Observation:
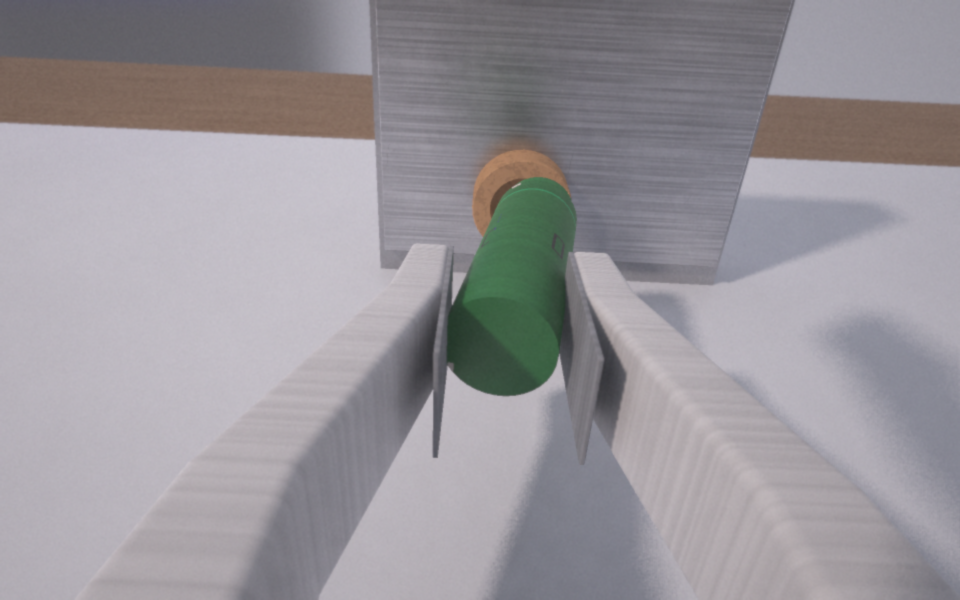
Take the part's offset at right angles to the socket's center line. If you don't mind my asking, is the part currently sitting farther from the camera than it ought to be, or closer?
closer
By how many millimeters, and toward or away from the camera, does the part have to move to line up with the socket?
10.8 mm away from the camera.
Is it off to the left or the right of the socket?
right
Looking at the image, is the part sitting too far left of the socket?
No
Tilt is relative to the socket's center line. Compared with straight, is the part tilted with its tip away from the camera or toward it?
It's tilted with its tip away from the camera.
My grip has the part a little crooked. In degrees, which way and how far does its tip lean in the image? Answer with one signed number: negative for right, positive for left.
-10°
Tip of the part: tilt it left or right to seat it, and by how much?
Left by 10°
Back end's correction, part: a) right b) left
a
